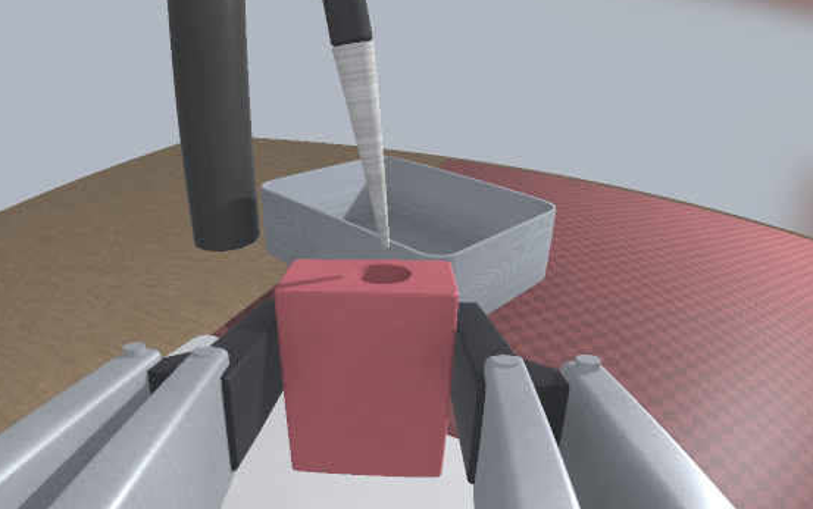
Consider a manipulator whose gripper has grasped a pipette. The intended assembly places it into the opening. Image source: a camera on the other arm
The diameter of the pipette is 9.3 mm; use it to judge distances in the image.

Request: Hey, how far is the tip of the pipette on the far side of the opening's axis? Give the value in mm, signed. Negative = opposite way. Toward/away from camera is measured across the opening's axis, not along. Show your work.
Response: Tip at (385, 246), opening at (382, 273)
Gap along the axis ≈ 5.9 mm
Pushed straight in, it lands at (385, 269)
Its miss has a component of 3.6 px further from the camera
Scale that way ≈ 1.41 px/mm
Offset = 3.6 / 1.41 = 2.6 mm
=> +2.6
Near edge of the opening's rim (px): (382, 283)
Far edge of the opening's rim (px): (383, 264)
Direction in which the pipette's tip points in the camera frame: [0.17, 0.90, 0.39]
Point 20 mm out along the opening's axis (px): (382, 190)
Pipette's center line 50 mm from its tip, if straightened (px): (381, 34)
